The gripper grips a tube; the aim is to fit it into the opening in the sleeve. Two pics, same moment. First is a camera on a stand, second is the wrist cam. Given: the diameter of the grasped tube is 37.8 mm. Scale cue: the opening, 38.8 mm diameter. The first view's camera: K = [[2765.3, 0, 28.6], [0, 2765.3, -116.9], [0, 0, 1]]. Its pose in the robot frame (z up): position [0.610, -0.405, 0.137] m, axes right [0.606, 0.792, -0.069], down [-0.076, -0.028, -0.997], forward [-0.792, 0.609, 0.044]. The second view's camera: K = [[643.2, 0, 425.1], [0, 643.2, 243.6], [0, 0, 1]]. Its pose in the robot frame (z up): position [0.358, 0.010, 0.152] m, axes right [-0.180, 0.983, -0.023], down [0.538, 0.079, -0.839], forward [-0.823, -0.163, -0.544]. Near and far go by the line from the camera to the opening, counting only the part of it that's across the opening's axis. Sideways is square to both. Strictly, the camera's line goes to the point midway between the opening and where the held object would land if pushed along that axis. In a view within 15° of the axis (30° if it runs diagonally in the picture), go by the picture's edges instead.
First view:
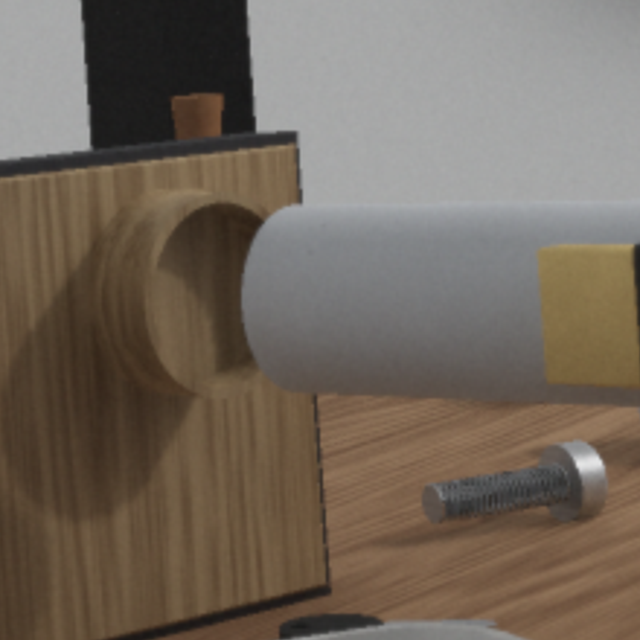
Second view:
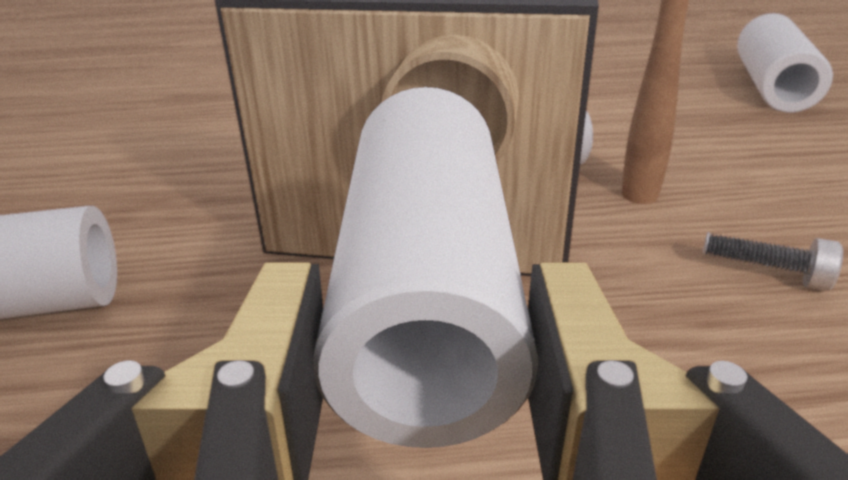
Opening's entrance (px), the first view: (222, 294)
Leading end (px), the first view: (299, 298)
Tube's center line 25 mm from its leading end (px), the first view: (401, 299)
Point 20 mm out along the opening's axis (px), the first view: (287, 298)
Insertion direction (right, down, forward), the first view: [-0.61, 0.08, 0.79]
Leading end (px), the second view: (425, 152)
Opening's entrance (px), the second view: (446, 119)
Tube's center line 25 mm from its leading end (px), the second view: (425, 193)
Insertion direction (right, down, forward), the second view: [0.18, -0.54, 0.82]
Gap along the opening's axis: 2.58 cm
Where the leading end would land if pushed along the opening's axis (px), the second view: (440, 118)
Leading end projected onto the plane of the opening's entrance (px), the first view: (215, 293)
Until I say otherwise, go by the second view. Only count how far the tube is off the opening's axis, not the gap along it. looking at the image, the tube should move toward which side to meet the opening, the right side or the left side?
the right side
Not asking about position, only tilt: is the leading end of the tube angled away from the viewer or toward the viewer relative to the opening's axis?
Away
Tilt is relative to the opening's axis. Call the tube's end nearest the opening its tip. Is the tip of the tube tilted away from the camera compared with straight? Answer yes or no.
yes
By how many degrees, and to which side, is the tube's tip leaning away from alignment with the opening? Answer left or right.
9.4 degrees, left
